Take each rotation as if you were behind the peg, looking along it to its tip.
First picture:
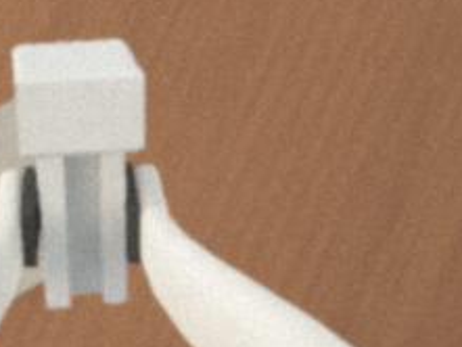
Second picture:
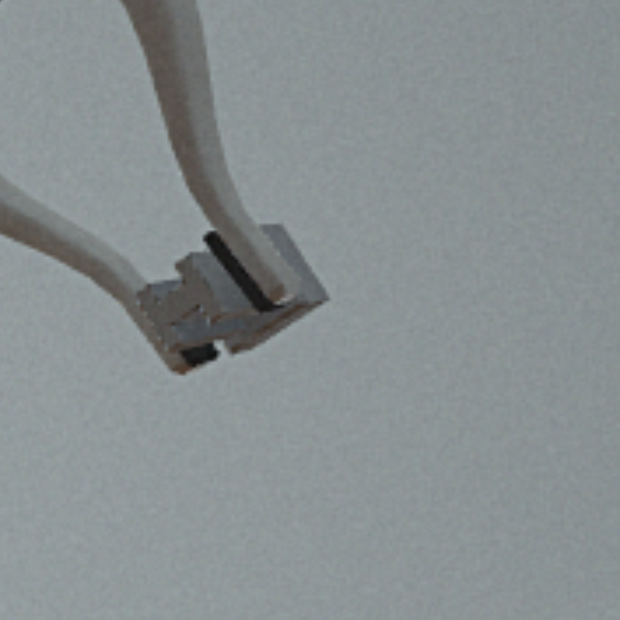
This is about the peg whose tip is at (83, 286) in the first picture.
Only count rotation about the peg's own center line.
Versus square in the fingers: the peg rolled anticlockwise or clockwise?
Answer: anticlockwise
